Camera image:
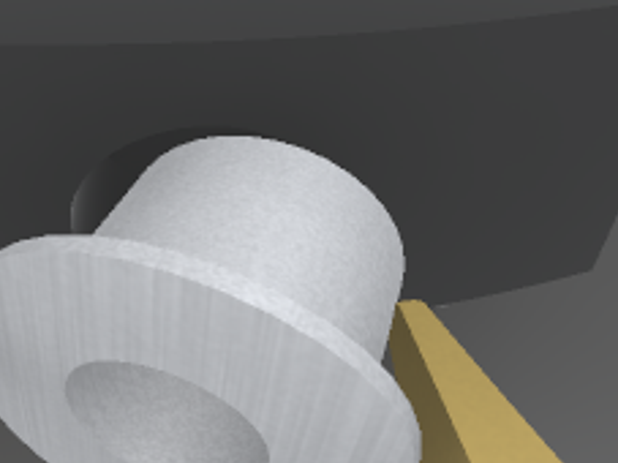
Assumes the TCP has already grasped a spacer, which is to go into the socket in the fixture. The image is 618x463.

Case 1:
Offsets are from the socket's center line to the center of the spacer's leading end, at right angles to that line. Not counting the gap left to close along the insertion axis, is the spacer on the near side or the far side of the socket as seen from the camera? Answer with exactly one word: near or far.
near

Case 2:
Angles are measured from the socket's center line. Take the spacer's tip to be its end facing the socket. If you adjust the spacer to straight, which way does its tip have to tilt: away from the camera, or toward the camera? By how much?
Toward the camera, 8 degrees

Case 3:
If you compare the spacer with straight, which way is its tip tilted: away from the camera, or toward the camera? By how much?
Away from the camera, 8 degrees

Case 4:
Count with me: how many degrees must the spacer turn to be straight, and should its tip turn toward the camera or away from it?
8 degrees, toward the camera.

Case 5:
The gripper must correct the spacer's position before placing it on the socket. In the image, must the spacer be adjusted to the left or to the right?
To the left

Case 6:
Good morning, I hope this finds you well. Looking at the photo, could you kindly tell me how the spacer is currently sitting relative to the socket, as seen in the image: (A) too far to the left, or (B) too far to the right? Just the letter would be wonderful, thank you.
B

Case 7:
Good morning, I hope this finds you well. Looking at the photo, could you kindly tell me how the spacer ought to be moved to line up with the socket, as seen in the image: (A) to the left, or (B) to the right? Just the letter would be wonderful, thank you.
A

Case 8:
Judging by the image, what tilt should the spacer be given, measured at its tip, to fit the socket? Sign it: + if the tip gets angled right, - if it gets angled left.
-24°
